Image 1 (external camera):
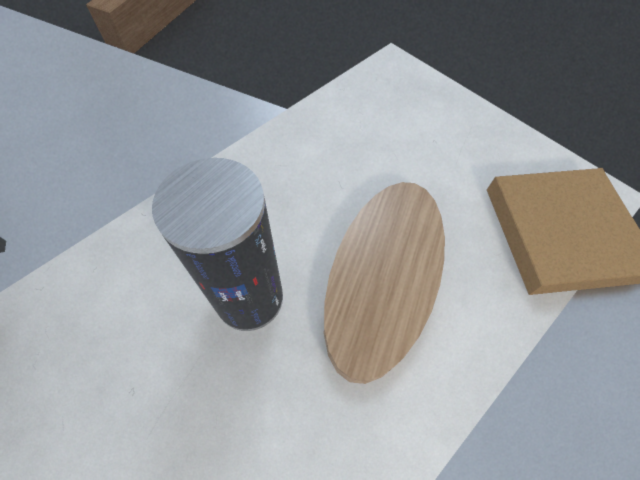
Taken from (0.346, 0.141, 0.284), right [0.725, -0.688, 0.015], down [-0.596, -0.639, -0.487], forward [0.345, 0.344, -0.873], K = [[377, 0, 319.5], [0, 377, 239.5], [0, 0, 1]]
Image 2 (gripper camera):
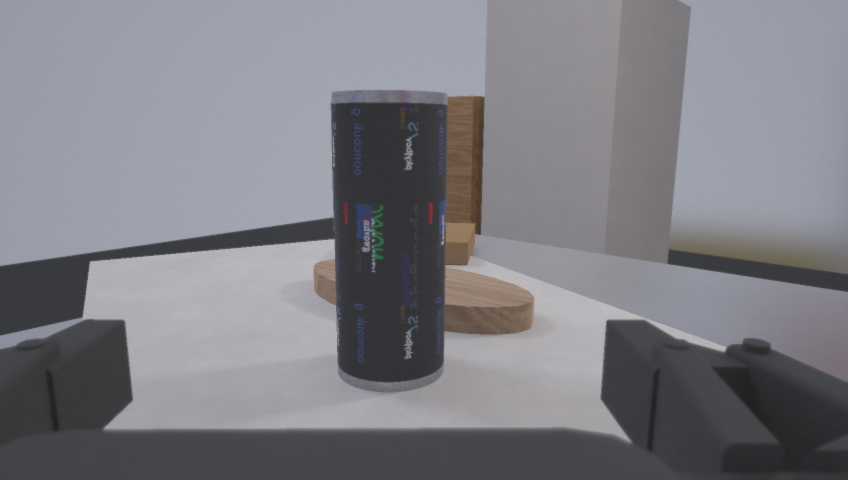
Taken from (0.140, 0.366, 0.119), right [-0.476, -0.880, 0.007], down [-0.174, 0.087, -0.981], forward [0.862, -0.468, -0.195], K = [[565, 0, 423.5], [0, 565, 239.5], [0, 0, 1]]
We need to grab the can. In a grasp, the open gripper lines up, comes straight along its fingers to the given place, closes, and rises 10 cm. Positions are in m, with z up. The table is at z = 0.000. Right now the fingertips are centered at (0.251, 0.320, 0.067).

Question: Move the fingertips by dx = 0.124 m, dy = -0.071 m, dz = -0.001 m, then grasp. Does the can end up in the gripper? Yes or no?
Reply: Yes

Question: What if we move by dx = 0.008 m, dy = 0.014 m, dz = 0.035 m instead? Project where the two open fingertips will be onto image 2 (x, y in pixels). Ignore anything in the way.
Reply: (38, 206) and (539, 208)

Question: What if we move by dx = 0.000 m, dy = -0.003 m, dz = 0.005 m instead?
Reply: (141, 338) and (613, 337)

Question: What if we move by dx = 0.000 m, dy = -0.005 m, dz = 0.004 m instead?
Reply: (154, 338) and (621, 338)

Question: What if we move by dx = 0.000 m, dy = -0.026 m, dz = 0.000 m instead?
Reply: (248, 341) and (679, 341)

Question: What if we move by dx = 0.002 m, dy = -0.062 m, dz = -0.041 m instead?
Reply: (380, 448) and (741, 446)

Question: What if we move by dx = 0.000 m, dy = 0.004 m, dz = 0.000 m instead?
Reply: (107, 364) and (589, 364)
